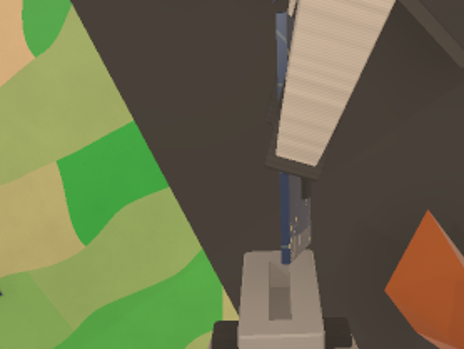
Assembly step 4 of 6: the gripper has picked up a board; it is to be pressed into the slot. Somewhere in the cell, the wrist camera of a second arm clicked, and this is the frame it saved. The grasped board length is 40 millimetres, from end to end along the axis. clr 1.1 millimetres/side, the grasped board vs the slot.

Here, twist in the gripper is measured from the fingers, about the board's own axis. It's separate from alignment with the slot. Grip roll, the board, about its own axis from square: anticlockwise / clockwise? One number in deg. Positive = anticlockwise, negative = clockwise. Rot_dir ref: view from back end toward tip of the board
-12

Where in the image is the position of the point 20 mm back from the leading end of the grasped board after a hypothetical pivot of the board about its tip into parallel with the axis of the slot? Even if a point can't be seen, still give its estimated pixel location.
(296, 147)

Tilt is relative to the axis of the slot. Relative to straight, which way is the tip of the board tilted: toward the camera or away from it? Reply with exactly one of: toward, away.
toward

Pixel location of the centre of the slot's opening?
(279, 287)

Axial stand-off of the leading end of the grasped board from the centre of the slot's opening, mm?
2.6 mm

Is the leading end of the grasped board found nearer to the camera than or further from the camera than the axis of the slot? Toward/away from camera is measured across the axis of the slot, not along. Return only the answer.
further

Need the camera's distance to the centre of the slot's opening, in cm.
11.8 cm

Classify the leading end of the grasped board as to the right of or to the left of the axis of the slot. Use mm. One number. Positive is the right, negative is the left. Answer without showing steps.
+3.5

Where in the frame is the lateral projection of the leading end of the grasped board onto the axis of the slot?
(279, 274)

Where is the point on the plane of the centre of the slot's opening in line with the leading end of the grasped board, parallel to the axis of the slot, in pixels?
(297, 265)

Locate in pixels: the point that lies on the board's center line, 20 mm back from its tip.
(295, 143)

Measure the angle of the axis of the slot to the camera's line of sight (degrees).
64°

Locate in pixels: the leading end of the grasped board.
(297, 253)

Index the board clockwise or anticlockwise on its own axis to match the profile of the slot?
anticlockwise
